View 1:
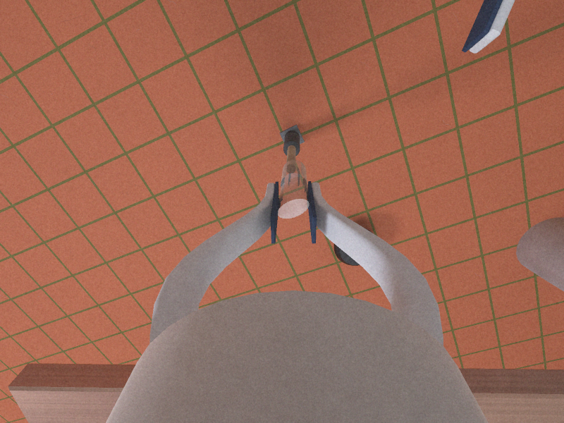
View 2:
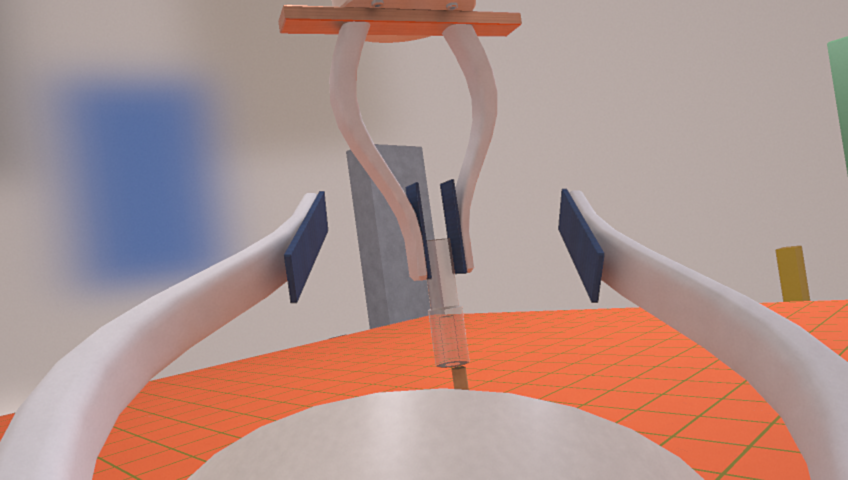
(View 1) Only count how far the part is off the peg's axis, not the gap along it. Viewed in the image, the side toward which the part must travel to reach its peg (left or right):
Left

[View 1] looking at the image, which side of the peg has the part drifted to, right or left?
right

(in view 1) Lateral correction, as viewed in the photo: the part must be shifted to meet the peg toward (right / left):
Left
